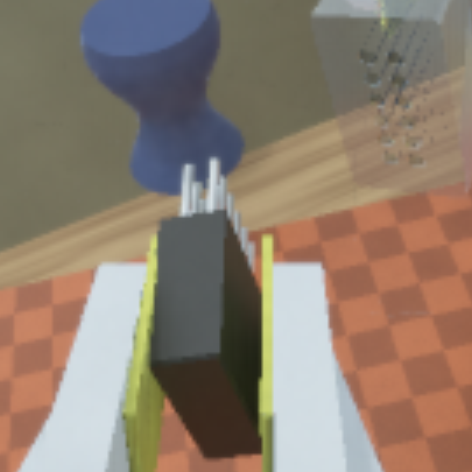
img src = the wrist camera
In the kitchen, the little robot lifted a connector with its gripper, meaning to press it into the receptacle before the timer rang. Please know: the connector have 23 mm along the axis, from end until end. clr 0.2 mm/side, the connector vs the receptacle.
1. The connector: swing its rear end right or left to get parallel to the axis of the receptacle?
Left
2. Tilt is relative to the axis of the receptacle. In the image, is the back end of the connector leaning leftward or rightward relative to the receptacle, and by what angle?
Rightward, 19°
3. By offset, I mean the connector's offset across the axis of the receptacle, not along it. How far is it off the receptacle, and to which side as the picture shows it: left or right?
11 mm to the left
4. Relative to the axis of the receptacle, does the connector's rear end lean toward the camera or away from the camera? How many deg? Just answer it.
Toward, 10°
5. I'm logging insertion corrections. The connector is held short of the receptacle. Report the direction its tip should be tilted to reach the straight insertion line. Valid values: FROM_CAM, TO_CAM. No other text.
TO_CAM
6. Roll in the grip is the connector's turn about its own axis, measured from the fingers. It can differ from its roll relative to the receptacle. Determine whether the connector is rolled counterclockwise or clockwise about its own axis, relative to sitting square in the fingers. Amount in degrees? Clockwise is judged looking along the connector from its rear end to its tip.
Counterclockwise, 14°
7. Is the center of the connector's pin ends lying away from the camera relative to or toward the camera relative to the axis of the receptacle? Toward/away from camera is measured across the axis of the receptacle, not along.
Away
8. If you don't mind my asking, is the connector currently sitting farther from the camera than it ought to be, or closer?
farther
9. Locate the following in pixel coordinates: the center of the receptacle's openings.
(392,111)
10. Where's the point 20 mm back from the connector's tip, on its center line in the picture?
(212,386)
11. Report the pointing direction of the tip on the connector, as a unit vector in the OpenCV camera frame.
[0.01, -0.72, 0.69]
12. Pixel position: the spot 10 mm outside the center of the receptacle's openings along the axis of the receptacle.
(359,191)
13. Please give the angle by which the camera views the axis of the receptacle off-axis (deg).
47°
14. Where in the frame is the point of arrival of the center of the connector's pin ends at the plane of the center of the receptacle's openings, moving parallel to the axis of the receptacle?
(252,147)
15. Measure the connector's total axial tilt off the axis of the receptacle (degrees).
22°
